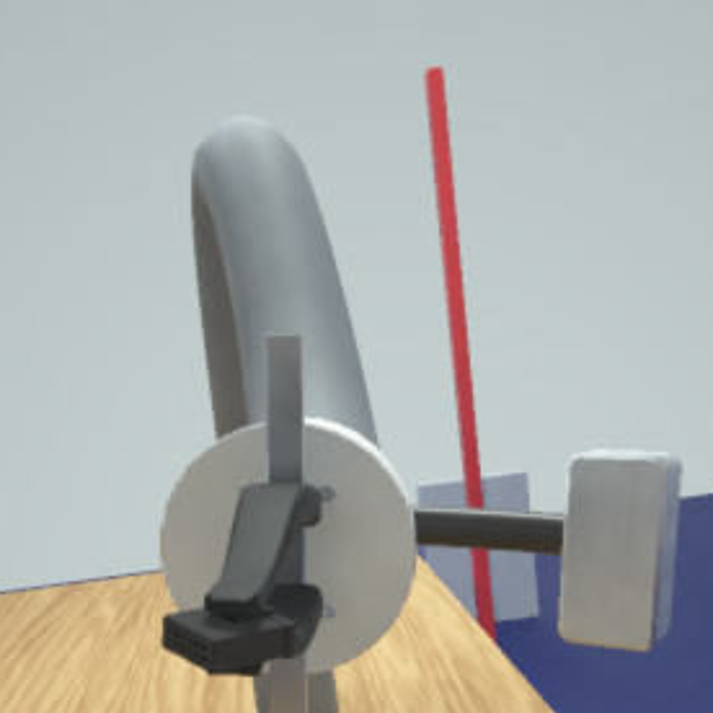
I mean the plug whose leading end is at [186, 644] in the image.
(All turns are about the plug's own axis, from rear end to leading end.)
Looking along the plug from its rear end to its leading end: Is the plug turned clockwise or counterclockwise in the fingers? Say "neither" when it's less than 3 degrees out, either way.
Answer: counterclockwise
